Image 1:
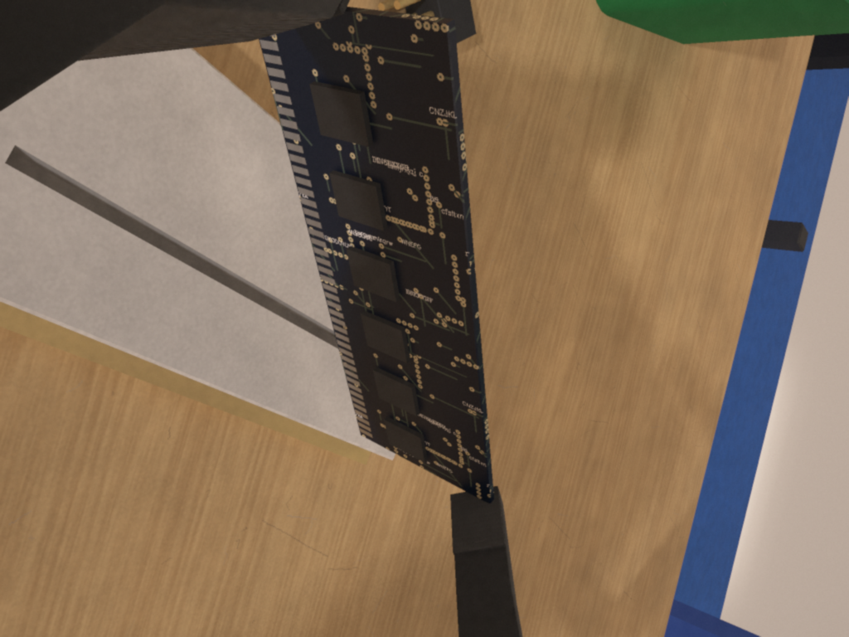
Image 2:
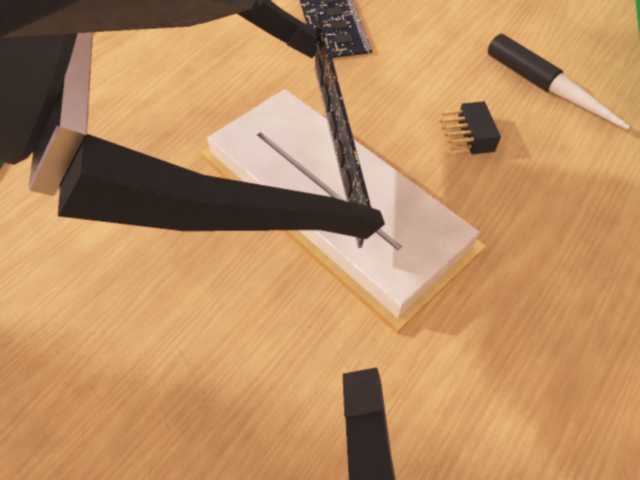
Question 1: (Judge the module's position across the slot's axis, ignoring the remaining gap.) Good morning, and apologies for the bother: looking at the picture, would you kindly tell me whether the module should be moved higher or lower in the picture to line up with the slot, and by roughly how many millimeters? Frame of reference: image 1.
Lower, by 7 mm
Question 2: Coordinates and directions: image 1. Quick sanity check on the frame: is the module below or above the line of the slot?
Above
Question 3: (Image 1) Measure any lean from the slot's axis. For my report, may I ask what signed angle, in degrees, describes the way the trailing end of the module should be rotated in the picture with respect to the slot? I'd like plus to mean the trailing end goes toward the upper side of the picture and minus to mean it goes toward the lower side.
+8°
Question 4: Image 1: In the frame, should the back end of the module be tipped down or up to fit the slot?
up
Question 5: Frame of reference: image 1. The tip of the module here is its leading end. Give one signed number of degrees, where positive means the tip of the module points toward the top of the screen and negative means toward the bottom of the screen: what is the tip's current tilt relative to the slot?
8
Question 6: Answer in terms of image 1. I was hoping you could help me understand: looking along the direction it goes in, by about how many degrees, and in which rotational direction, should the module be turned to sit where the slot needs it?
32° counterclockwise
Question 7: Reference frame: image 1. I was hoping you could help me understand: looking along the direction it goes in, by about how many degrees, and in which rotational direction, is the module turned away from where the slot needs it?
32° clockwise
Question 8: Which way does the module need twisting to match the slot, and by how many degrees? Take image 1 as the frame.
Counterclockwise, 32°
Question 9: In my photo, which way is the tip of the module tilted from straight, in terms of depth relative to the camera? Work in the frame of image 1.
Toward the camera
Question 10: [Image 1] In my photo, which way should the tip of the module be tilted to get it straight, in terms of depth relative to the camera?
Away from the camera
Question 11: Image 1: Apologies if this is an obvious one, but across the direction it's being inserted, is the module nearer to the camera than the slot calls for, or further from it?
further
